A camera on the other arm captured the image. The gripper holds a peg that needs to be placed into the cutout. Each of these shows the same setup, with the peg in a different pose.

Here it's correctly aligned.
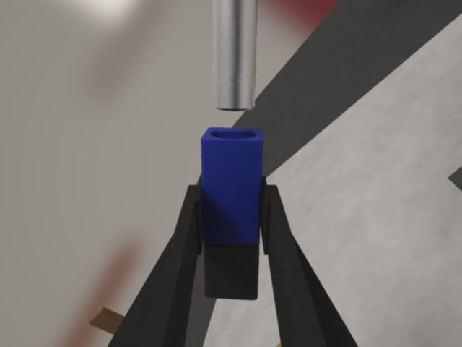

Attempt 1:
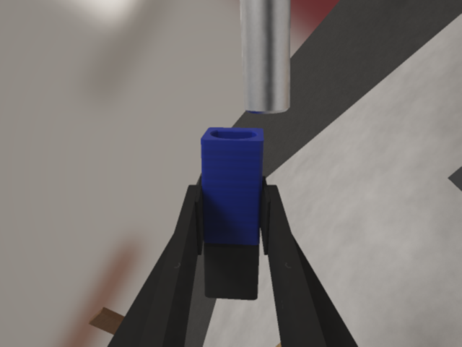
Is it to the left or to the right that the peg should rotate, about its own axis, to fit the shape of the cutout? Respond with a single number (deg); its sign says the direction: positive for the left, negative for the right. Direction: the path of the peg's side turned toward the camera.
2
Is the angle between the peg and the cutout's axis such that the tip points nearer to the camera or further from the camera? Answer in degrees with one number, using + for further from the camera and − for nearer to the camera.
0
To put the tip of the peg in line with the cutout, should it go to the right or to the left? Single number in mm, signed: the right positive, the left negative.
-12.0
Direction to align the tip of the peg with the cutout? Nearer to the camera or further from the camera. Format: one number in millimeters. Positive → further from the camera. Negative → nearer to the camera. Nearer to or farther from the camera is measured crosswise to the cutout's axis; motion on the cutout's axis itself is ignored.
11.9
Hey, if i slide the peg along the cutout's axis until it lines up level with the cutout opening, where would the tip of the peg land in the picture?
(265, 141)

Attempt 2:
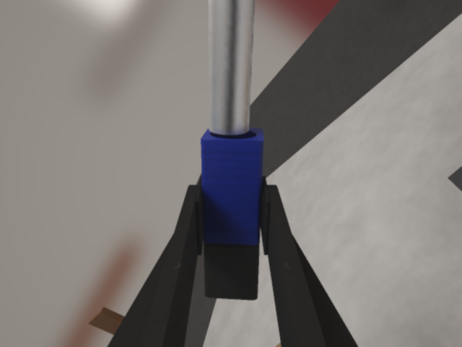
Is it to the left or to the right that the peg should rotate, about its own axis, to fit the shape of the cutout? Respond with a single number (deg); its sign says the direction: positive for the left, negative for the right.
9
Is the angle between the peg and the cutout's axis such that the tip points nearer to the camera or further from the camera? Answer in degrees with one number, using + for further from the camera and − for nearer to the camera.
4
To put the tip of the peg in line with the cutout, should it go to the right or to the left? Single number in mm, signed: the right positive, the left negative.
2.1
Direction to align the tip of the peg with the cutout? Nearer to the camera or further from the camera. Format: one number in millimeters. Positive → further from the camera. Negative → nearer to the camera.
-0.3
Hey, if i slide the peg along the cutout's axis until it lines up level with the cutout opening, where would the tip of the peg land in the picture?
(228, 133)

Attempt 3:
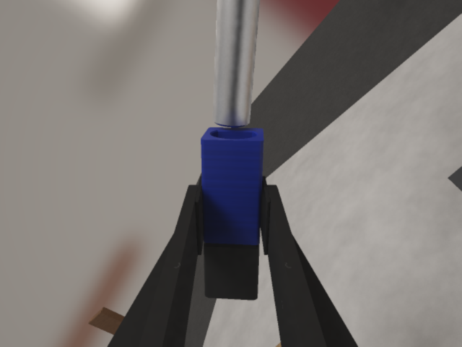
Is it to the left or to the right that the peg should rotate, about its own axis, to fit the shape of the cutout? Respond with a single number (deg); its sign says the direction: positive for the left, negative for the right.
0
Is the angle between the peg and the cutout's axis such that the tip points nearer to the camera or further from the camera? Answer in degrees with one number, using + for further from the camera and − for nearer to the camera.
4
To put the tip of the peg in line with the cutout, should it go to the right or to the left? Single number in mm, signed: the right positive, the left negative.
1.3
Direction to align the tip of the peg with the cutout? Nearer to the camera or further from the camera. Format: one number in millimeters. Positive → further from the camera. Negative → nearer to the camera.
-11.5
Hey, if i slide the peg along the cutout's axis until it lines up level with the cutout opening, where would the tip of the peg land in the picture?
(230, 127)

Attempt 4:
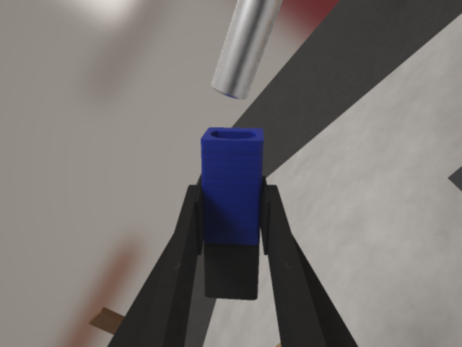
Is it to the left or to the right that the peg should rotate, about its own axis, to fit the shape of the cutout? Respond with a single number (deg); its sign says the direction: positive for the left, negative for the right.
-1
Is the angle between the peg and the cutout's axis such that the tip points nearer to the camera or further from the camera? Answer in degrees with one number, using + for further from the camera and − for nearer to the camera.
4
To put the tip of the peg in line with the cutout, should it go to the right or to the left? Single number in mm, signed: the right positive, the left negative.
2.4
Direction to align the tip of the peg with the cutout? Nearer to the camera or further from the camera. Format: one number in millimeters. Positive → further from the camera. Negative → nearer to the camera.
-12.3
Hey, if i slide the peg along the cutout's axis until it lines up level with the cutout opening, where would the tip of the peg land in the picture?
(228, 127)

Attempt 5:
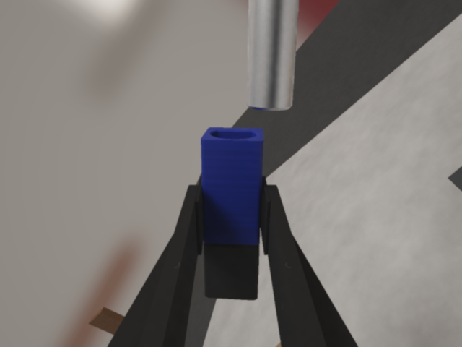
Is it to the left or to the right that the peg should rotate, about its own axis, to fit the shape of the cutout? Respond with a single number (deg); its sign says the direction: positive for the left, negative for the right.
4
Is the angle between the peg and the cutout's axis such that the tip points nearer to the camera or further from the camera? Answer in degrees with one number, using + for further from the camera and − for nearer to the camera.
0
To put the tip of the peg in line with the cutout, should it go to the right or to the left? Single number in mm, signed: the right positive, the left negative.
-12.8
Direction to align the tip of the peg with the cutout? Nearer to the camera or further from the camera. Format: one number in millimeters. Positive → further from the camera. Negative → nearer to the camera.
10.8
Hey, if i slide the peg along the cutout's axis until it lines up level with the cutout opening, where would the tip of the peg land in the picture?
(267, 140)

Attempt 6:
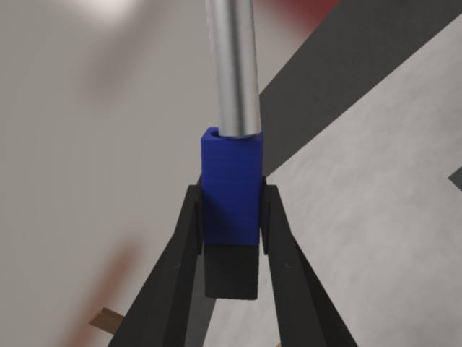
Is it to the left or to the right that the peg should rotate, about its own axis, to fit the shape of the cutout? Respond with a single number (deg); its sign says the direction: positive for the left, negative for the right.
-28
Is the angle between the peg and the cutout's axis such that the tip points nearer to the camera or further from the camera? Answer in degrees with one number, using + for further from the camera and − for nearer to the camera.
-4
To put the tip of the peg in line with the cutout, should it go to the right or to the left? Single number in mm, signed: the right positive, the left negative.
-2.4
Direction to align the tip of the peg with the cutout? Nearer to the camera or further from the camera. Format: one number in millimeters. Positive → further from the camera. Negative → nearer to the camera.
7.2
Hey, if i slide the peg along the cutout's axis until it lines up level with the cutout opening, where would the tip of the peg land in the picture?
(240, 137)

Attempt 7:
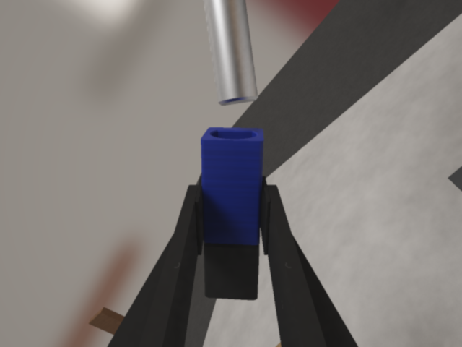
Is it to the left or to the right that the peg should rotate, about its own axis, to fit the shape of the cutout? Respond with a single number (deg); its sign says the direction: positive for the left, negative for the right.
3
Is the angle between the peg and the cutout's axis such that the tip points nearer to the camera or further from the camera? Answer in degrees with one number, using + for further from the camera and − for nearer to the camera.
-13
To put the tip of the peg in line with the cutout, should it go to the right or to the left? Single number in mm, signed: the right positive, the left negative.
-1.6
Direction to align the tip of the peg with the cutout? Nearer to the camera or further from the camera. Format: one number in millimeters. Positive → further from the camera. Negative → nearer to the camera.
-2.8
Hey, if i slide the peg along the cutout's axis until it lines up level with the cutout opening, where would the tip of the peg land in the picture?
(238, 132)
